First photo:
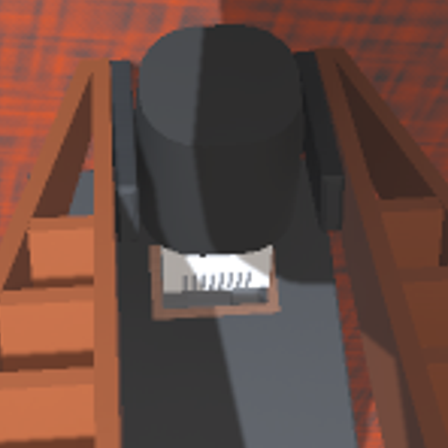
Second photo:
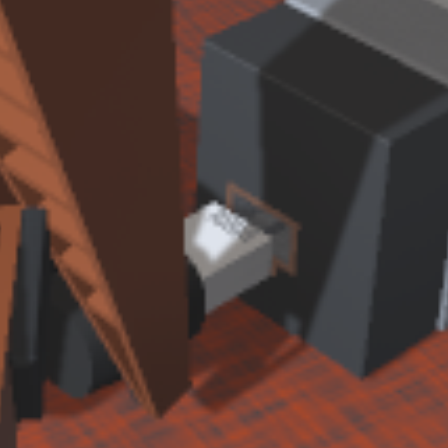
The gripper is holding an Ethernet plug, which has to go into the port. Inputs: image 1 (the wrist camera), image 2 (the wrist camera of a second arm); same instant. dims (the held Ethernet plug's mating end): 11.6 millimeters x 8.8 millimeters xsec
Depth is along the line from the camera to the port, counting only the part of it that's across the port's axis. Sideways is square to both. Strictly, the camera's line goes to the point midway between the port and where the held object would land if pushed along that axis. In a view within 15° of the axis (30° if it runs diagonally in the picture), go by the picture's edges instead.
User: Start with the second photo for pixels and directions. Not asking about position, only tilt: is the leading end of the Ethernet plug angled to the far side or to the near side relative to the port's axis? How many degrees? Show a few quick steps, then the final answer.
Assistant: Leading end at (243, 238)
30 mm back along its center line: (84, 328)
If it were straight, that would be at (84, 327)
The difference has a component of 0.0 px to the far side
At about 3.87 px/mm, that's 0.0 / 3.87 = 0.0 mm
Its tail end leans asin(0.0 / 30) = 0° that way
Answer: 0°

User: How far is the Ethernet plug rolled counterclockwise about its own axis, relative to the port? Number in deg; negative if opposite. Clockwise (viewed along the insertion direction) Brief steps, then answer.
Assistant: Across its leading end, its midline runs from (214, 220) to (272, 256)
Matched to the port, that would run from (214, 220) to (272, 256)
So it's rolled about 0°
Answer: 0
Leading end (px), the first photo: (213, 263)
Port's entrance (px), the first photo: (213, 278)
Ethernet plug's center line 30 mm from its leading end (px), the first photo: (218, 115)
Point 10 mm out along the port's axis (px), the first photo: (215, 235)
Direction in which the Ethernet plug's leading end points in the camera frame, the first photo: [-0.01, 0.62, 0.78]
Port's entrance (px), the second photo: (260, 228)
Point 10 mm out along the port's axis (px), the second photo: (211, 255)
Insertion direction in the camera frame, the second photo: [0.69, -0.35, 0.63]
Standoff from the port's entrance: 3.6 mm
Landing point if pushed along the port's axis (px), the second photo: (260, 228)
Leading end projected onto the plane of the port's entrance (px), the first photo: (213, 278)
